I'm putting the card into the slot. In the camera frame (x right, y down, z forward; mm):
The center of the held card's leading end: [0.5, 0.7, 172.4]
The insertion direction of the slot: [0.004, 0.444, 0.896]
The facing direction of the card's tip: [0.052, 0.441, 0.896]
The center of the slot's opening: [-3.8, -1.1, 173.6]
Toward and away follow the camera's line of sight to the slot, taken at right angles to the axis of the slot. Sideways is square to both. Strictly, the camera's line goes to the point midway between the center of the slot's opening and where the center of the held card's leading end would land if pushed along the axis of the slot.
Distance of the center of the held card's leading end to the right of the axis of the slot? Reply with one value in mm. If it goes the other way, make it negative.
4.2
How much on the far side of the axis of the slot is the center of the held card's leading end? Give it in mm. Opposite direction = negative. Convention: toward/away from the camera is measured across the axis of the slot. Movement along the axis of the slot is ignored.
-2.3
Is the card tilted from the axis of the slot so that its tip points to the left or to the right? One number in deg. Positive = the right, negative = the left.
3
